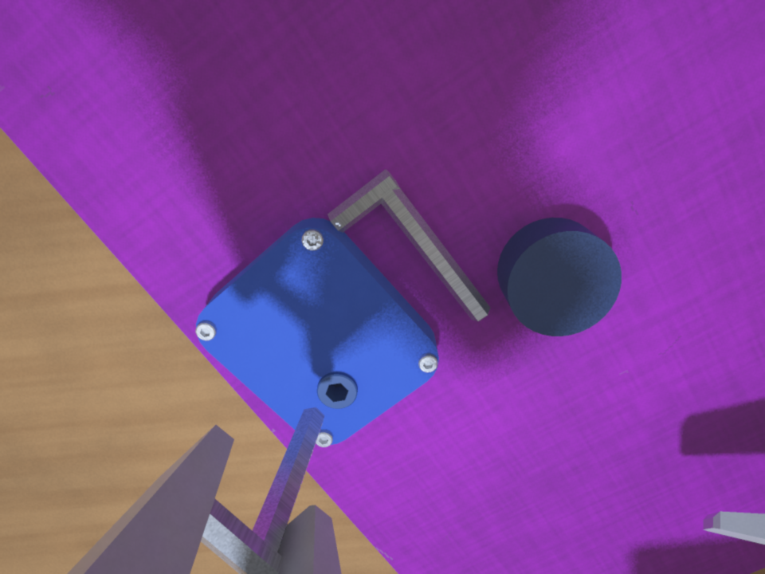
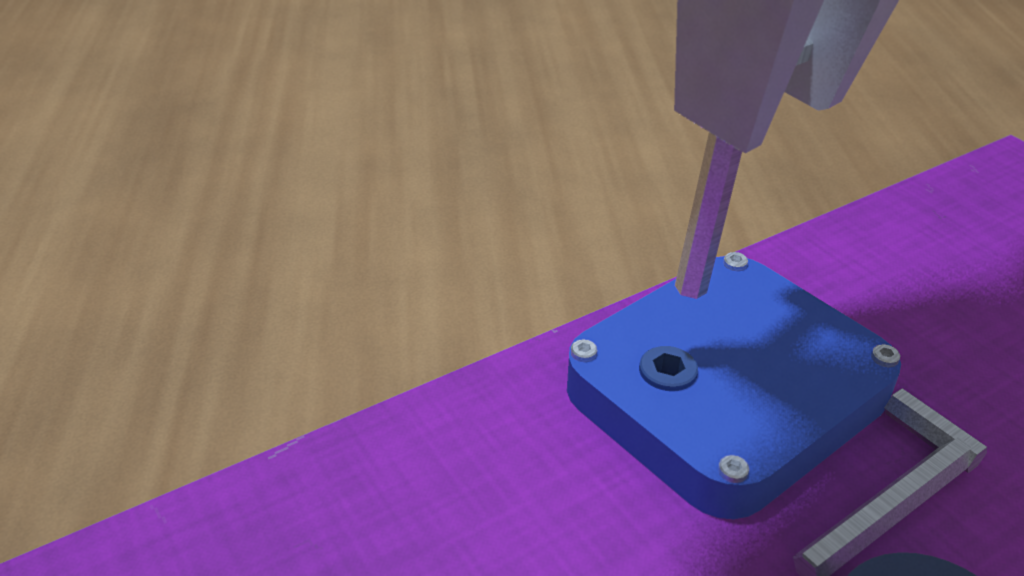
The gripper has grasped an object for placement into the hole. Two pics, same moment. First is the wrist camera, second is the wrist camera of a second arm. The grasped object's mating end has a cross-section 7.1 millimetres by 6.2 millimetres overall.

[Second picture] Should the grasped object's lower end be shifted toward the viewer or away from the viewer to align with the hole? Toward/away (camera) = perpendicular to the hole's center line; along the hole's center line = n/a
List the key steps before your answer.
The second picture: tip at [690, 290], hole at [669, 364]
The first picture: tip at [313, 416], hole at [337, 392]
Let g be the gap along the axis, d the offset away from the second picture's camera, and s the offset to the right in the second picture
s ≈ 2.1 mm
In the second picture it looks 16.5 mm out along the axis: 0.73 g + 0.69 d = 16.5
In the first picture it looks -5.7 mm across the axis (right is positive): -1.0 d + 0.06 s = -5.7
Solving: g = 17.1 mm, d = 5.8 mm
=> Toward
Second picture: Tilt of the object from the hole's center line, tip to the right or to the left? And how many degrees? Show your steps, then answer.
Tip at [690, 290]
30 mm back along its center line: [719, 169]
If it were straight, that would be at [709, 174]
The difference has a component of 8.7 px to the right
At about 5.13 px/mm, that's 8.7 / 5.13 = 1.7 mm
Its rear end leans asin(1.7 / 30) = 3° that way, so its tip points to the left
=> 3 deg left
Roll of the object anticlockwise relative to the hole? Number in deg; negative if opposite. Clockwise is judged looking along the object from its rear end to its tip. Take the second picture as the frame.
3
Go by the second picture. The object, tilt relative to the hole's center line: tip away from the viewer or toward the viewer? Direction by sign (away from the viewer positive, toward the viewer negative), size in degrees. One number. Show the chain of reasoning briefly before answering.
If it were straight, the object would be seen about 51° from end-on
It's seen about 56° from end-on
Its rear end leans 56 - 51 = 5° away from the viewer, so its tip points toward the viewer
=> -5
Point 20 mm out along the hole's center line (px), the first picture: [330, 432]
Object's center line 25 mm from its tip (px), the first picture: [291, 472]
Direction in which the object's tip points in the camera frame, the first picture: [0.07, -0.31, 0.95]
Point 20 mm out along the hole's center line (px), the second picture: [679, 296]
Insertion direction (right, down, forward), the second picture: [-0.01, 0.77, 0.64]
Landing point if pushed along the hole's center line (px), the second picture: [680, 348]
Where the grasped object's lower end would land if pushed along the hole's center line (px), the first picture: [320, 383]
